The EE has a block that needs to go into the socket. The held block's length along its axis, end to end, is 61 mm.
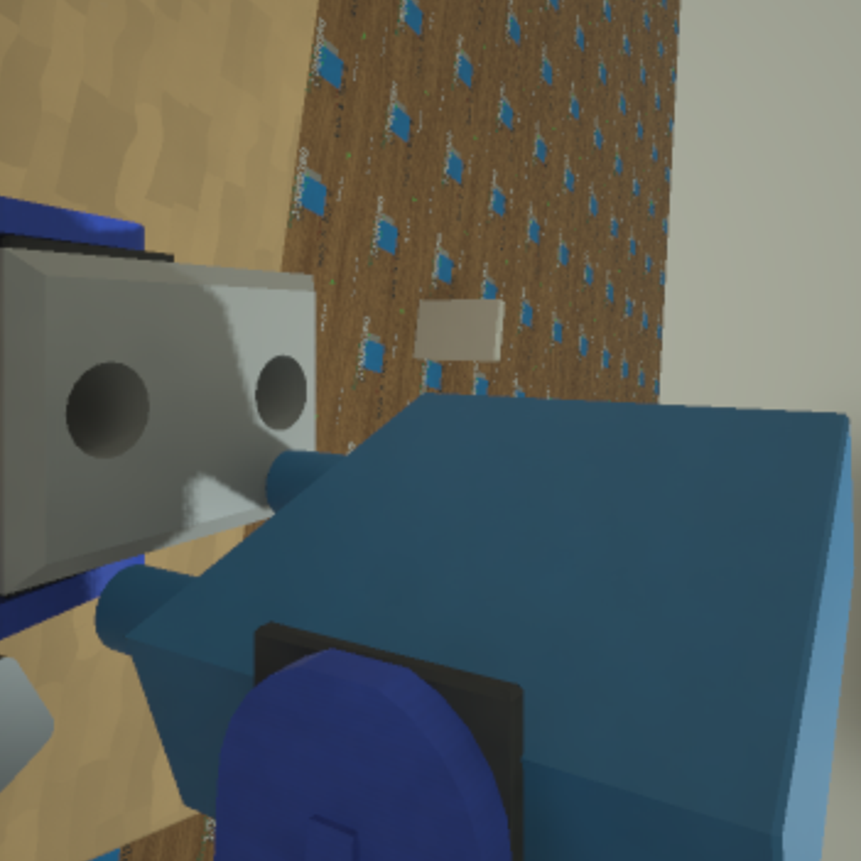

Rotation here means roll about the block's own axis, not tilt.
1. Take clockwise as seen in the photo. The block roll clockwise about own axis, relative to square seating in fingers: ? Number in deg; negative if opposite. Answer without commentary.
-20
